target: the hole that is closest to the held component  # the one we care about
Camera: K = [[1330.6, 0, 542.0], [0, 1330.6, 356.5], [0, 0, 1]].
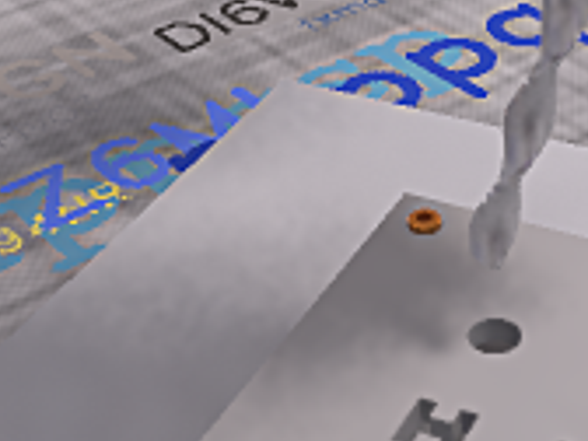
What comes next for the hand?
Swing the held component's upper end 18 degrees left and 11 degrees closer to the camera, pivoting on its lower end. Shift the held component 1.1 mm right and 0.8 mm farther from the camera. Then slide it straight in.
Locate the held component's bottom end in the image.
(483, 257)
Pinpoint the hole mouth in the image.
(494, 336)
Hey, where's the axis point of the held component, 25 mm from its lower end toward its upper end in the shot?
(554, 43)
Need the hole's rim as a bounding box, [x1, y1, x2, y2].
[467, 318, 522, 354]
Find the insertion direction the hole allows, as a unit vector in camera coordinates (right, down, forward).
[-0.01, 0.74, 0.67]
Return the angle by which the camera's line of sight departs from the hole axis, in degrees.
49 degrees
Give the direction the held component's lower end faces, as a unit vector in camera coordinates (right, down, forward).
[-0.31, 0.82, 0.48]
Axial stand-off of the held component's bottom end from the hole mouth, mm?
12.1 mm
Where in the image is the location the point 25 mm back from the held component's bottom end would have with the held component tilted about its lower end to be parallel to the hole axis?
(478, 52)
